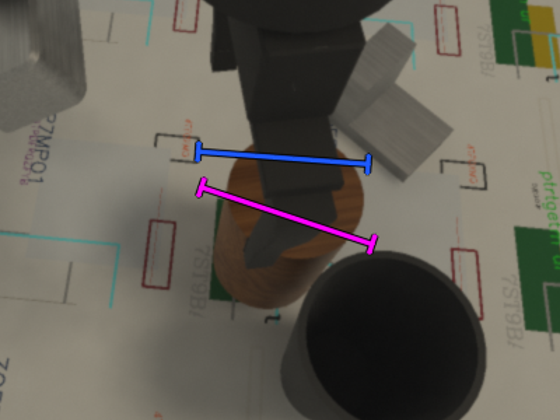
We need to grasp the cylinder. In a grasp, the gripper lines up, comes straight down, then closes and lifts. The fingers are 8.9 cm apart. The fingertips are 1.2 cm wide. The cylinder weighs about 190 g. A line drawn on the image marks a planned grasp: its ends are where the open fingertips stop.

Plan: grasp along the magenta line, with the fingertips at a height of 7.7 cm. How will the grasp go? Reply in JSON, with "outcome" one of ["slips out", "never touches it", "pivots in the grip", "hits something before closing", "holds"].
{"outcome": "holds"}
